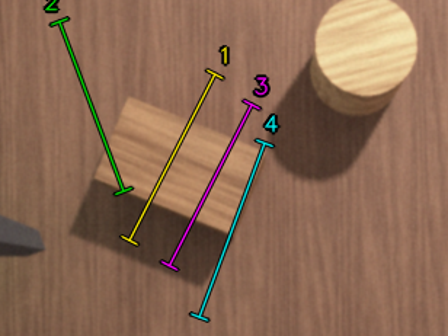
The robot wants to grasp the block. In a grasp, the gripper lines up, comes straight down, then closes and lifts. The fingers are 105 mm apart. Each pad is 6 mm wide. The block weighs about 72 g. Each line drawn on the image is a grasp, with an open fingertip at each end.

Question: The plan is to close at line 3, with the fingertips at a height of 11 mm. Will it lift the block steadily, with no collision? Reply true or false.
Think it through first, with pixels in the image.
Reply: Open fingertips: [169, 265] and [251, 104]
Way in: clear.
The fingers overlap it by 18 mm from their tips.
Width at the pads: 49 mm
Once gripped, the pads press on it head-on.
Weight: about 72 g
Center of mass: [182, 169], 18 mm horizontally from the middle of where it's gripped
The pads can hold that.
Answer: true
